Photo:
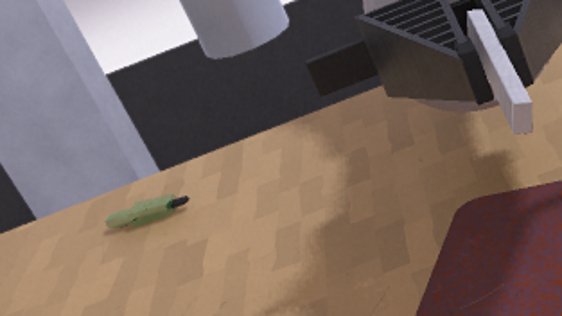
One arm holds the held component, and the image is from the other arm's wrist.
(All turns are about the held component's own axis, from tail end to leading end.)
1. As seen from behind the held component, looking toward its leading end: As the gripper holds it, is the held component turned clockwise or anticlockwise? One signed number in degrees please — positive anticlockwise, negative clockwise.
16
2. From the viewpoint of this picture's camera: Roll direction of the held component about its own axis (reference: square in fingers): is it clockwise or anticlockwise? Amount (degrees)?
clockwise, 16°
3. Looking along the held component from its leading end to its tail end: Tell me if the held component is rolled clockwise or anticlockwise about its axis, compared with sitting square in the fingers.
clockwise
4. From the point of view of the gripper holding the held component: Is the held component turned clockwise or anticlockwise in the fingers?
anticlockwise
